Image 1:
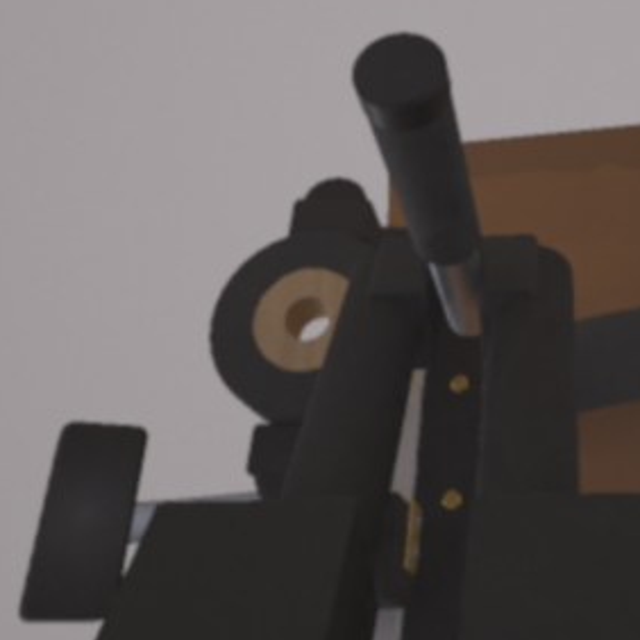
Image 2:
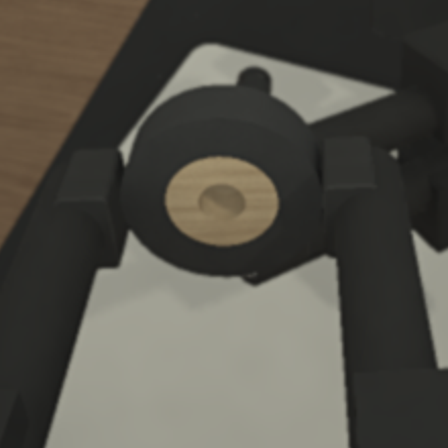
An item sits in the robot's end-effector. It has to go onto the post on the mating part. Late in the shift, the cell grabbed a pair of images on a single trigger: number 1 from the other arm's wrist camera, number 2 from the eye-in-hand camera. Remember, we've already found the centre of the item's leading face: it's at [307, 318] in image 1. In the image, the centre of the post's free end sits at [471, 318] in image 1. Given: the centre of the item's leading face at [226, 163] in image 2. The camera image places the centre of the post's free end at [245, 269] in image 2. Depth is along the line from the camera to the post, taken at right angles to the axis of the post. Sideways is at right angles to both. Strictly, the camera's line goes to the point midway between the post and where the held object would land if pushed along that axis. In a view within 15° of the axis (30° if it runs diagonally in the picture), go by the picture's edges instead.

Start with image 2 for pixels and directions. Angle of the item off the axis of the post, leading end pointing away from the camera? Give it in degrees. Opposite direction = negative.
1

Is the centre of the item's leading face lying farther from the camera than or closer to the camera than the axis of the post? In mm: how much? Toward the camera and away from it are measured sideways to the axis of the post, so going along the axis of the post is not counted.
closer, 32.5 mm
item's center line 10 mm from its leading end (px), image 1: [318, 334]
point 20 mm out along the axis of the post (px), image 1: [481, 352]
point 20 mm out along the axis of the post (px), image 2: [242, 339]
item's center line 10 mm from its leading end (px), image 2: [223, 193]
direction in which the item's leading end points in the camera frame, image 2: [-0.02, -0.49, 0.87]
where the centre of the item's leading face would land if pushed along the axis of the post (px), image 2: [227, 154]
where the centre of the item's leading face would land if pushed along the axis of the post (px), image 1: [303, 312]
